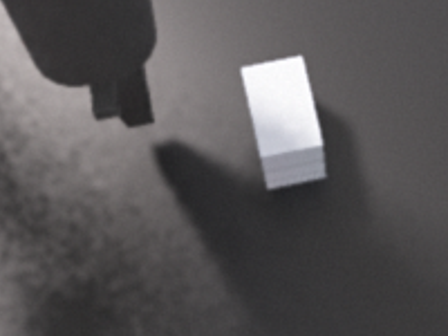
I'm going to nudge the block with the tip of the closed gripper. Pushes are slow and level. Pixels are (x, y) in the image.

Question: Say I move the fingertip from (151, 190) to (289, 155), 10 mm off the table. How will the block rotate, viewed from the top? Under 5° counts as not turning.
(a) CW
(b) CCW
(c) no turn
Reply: b
